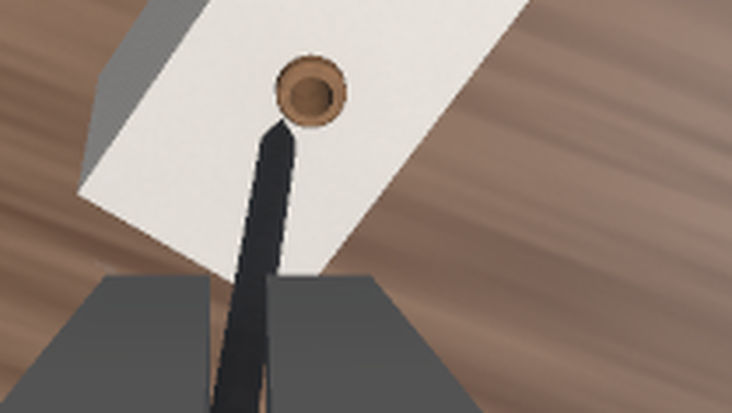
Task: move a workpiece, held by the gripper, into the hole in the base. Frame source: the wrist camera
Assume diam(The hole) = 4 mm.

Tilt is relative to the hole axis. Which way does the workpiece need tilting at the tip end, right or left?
Left
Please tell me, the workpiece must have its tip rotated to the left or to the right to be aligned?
To the left.
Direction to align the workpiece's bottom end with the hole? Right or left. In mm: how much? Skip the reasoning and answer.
right, 2.8 mm
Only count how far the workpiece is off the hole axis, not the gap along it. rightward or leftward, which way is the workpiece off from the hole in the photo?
leftward
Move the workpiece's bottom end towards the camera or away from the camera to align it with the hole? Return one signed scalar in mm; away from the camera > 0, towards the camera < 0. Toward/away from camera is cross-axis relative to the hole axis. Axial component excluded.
-0.8
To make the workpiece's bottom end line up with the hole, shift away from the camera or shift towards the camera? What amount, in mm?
towards, 0.8 mm
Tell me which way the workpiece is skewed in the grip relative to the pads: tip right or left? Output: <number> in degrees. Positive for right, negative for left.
5
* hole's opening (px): (311, 97)
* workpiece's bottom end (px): (282, 121)
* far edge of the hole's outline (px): (312, 117)
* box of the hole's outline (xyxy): [289, 77, 333, 117]
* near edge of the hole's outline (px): (310, 77)
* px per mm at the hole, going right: 10.9
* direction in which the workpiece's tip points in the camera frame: [0.09, -0.44, 0.89]
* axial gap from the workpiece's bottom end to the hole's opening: 3.2 mm
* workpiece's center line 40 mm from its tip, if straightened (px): (294, 348)
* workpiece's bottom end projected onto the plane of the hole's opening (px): (281, 108)
